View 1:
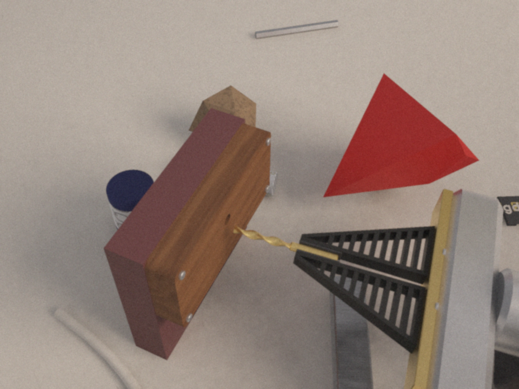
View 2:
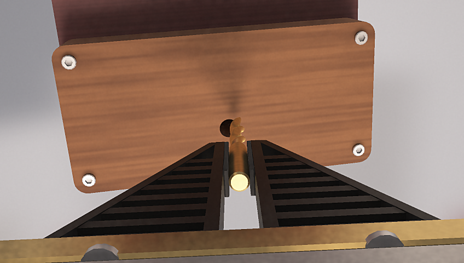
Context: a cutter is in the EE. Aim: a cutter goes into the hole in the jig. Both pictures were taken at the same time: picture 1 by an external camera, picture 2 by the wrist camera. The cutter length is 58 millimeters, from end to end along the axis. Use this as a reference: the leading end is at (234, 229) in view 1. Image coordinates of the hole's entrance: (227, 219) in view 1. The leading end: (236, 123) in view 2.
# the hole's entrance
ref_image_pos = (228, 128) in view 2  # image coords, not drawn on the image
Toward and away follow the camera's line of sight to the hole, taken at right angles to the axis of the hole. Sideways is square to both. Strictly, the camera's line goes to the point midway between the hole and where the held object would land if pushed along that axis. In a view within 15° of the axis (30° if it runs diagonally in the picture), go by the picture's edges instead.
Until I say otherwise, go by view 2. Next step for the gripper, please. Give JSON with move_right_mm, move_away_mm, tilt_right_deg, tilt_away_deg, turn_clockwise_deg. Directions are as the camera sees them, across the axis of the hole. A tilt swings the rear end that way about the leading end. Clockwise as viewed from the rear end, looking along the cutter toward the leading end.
{"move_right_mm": -3.3, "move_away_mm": 2.1, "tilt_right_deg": 6, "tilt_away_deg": 7, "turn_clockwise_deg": 0}
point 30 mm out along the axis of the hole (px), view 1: (277, 238)
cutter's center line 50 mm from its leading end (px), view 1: (322, 255)
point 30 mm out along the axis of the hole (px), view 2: (242, 157)
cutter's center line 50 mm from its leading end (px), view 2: (238, 170)
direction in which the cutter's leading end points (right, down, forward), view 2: [0.00, -0.25, 0.97]
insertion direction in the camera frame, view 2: [-0.14, -0.31, 0.94]
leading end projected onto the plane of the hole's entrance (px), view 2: (234, 119)
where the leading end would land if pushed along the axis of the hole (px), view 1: (225, 226)
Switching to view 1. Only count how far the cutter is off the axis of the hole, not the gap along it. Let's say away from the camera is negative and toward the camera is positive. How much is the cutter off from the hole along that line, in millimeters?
-1.4 mm
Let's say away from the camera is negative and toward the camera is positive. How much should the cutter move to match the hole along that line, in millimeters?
+1.4 mm
